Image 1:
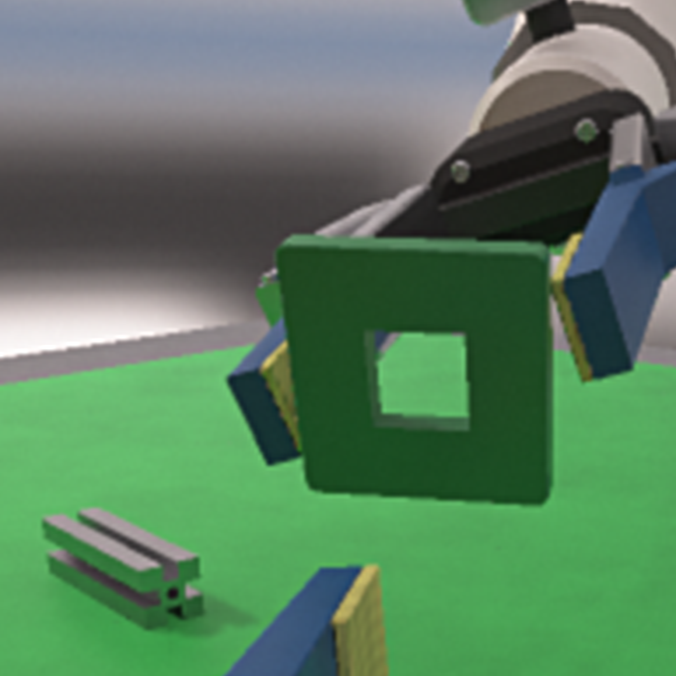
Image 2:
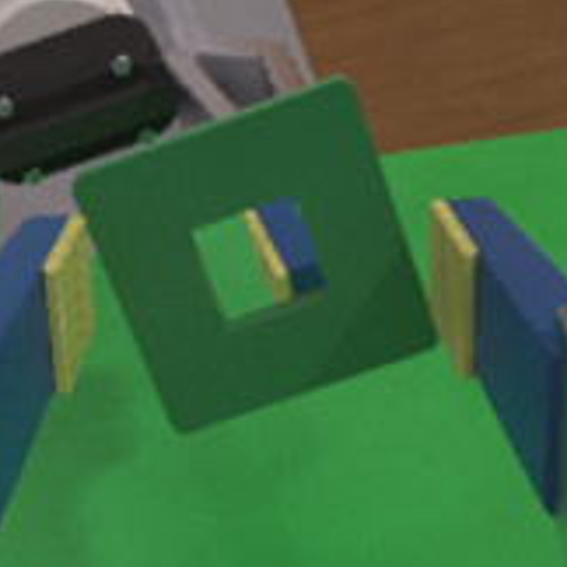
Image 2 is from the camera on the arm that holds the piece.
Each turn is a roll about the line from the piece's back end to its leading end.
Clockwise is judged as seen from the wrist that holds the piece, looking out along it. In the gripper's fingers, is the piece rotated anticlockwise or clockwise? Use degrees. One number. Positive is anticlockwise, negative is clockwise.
18.1
